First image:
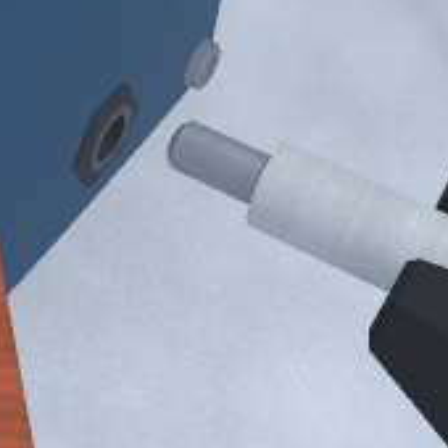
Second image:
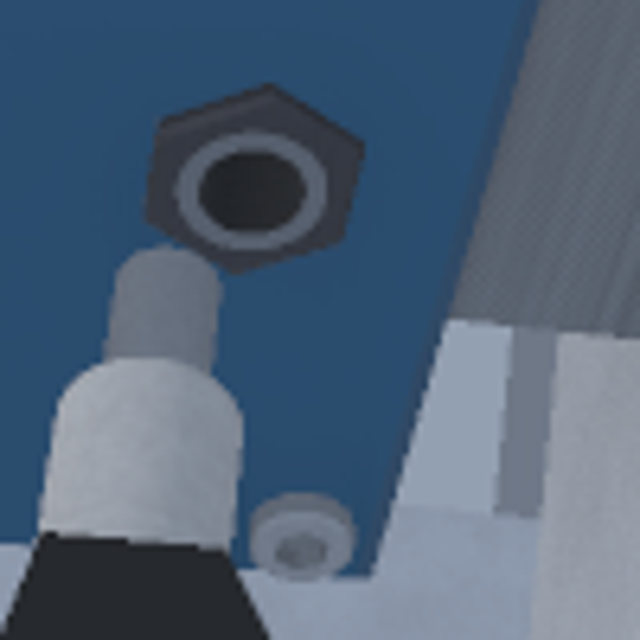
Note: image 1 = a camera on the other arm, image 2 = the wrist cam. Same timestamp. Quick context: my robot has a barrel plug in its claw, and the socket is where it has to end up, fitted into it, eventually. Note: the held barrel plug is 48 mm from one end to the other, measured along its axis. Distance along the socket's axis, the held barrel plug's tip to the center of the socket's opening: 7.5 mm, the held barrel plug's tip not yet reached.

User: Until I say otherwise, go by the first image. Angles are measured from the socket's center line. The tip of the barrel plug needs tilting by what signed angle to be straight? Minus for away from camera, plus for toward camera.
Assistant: +3°

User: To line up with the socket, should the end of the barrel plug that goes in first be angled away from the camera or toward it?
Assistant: toward

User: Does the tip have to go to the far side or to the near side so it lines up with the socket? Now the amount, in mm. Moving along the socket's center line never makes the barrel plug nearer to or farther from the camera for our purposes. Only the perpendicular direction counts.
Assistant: far side, 3.2 mm

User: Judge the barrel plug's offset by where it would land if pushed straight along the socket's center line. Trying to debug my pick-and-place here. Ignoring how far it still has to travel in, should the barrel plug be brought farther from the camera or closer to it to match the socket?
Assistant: Farther

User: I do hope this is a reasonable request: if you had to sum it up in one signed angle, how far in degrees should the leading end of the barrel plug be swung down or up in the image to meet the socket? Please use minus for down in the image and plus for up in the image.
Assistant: +2°

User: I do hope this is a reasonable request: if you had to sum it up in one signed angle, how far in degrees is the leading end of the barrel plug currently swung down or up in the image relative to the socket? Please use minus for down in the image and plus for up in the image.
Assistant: -2°

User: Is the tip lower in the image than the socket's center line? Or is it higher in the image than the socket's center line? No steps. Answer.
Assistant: higher

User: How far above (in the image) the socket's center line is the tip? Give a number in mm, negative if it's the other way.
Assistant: 2.9
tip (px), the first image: [175, 141]
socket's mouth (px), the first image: [111, 138]
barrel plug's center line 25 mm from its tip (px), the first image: [390, 240]
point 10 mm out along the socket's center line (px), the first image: [189, 179]
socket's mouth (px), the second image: [252, 192]
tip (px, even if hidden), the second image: [169, 277]
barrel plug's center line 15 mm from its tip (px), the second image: [141, 484]
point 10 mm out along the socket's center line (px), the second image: [250, 320]
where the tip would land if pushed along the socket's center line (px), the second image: [173, 182]
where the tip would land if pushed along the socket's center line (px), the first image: [116, 110]

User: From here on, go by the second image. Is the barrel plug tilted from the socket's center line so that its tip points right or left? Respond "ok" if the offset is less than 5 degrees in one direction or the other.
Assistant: ok
